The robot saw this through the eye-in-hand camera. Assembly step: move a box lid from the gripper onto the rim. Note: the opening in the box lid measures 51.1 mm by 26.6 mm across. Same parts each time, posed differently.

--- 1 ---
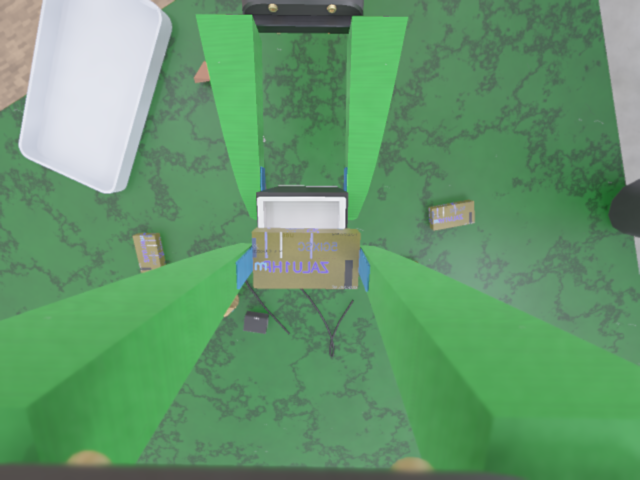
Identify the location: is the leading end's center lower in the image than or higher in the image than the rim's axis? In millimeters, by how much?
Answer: 18 mm lower

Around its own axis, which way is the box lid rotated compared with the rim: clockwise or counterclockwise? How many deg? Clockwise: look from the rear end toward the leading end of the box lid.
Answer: 1° clockwise

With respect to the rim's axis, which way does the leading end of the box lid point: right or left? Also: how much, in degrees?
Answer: 1° left

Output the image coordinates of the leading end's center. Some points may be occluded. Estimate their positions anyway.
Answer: (306, 254)

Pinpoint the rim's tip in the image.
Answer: (301, 220)

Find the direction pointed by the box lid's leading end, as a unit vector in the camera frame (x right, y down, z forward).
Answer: [-0.03, -0.23, 0.97]

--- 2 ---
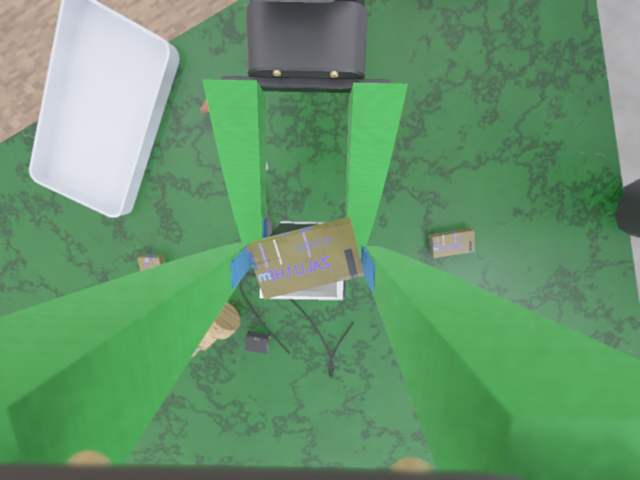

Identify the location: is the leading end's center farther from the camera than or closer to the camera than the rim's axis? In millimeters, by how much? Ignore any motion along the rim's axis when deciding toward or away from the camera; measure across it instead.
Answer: 18 mm closer

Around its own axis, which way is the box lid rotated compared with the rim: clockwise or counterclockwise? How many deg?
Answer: 16° counterclockwise

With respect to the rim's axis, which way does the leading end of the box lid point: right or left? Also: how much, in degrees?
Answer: 0°

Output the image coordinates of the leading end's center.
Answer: (307, 254)

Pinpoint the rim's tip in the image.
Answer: (301, 279)

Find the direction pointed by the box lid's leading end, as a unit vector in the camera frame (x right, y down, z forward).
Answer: [0.00, -0.23, 0.97]

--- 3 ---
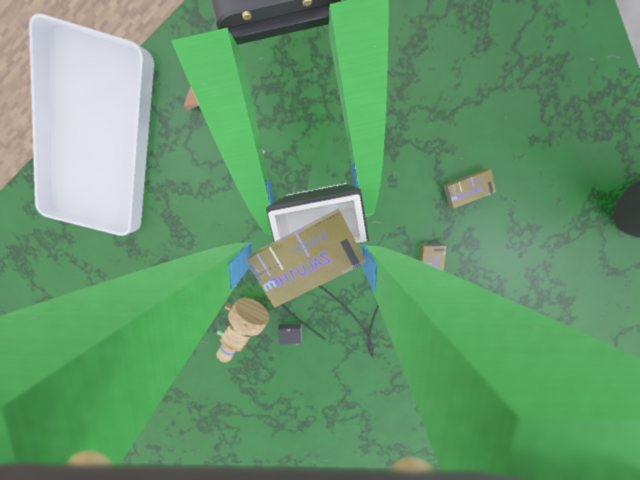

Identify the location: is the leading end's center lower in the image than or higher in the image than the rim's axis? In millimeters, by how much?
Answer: 15 mm lower

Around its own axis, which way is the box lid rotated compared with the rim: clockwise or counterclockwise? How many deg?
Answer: 17° counterclockwise

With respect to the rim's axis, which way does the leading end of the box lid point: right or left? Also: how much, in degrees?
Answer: 0°

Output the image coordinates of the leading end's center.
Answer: (307, 254)

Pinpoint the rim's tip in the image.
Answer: (318, 227)

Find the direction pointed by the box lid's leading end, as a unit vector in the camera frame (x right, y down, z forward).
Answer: [0.00, -0.23, 0.97]

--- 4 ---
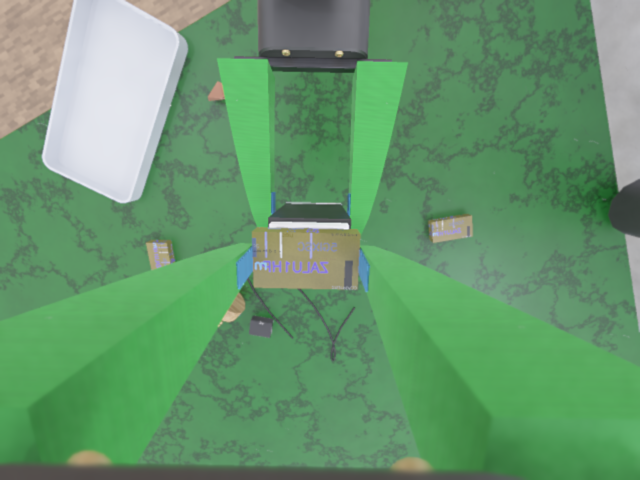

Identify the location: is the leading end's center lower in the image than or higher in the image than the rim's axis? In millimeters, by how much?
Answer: 0 mm

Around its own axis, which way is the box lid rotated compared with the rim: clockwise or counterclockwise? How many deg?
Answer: 0°

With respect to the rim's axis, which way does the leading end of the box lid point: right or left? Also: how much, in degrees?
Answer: 0°

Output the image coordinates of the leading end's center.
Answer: (307, 254)

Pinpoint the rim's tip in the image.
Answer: (308, 244)

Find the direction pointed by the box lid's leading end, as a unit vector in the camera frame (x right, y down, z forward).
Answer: [0.00, -0.23, 0.97]

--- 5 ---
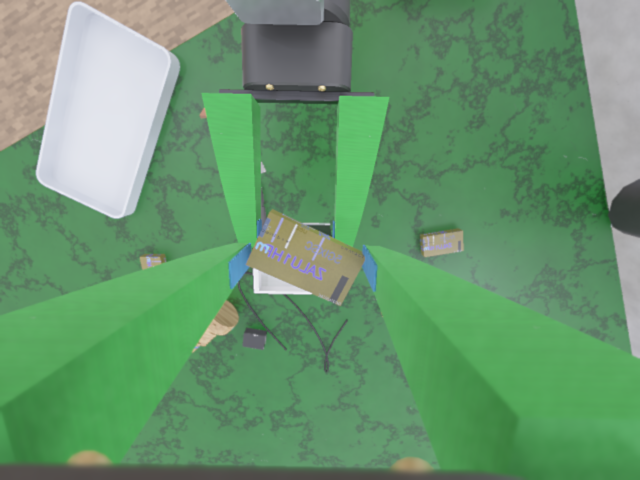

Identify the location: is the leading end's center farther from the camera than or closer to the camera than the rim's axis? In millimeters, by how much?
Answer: 22 mm closer

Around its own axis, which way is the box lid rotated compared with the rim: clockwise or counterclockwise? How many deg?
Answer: 25° clockwise

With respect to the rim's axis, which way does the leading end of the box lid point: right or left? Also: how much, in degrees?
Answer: 3° left

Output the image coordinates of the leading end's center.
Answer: (306, 254)

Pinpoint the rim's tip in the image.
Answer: (291, 275)

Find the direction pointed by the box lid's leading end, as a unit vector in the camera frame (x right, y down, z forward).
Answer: [-0.06, -0.22, 0.97]

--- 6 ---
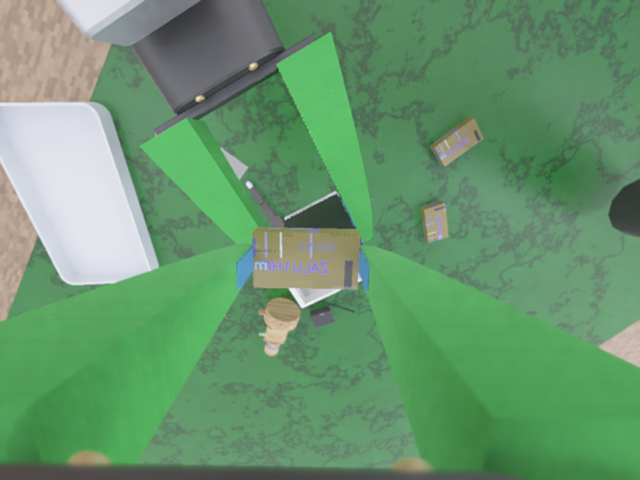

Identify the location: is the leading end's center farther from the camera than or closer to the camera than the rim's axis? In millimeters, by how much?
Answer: 20 mm closer

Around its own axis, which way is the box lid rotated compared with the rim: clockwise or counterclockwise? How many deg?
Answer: 28° clockwise

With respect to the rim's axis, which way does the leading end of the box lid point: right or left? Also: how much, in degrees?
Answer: 3° right

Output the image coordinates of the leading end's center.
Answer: (307, 254)

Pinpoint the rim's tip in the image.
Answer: (328, 276)

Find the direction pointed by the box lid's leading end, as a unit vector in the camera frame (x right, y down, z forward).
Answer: [0.00, -0.23, 0.97]

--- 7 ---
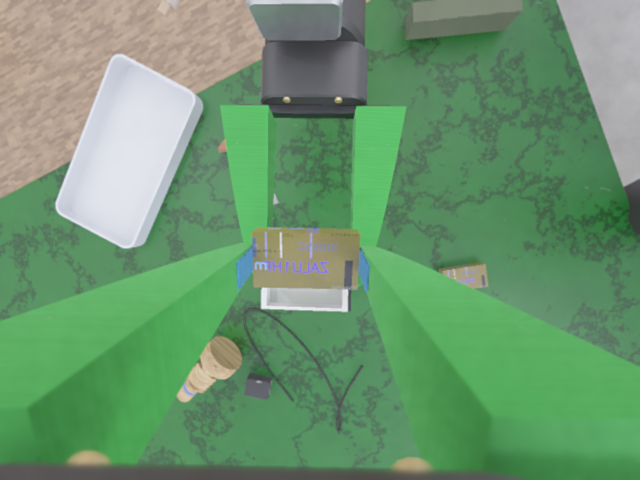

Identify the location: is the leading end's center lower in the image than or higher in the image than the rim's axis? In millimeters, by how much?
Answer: 20 mm higher

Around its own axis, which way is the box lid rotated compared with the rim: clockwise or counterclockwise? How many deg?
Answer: 0°

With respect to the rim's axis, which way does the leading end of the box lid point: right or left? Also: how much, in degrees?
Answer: 2° left

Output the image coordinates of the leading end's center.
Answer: (307, 254)

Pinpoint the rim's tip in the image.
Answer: (304, 288)

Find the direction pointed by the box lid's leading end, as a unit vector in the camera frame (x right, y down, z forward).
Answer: [0.00, -0.23, 0.97]

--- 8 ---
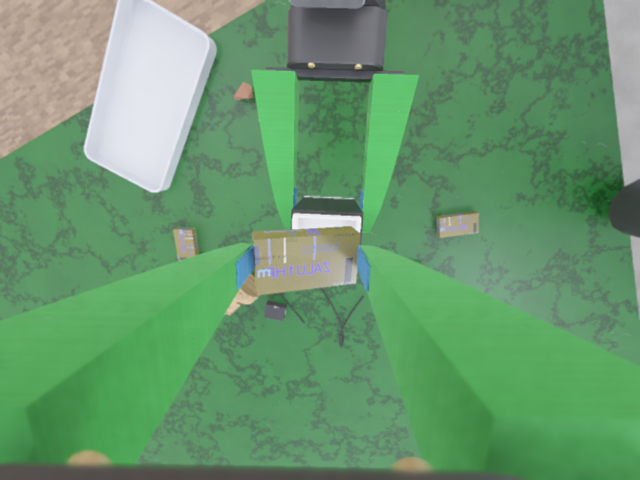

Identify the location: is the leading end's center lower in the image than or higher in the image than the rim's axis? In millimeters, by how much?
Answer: 1 mm higher

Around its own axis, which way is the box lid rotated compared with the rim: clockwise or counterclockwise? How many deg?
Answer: 1° counterclockwise

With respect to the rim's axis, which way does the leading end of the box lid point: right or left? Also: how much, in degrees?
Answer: 19° left

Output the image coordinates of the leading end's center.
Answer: (303, 253)

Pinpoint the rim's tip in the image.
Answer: (325, 233)

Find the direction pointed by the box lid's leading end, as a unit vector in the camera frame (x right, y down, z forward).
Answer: [-0.28, -0.34, 0.90]
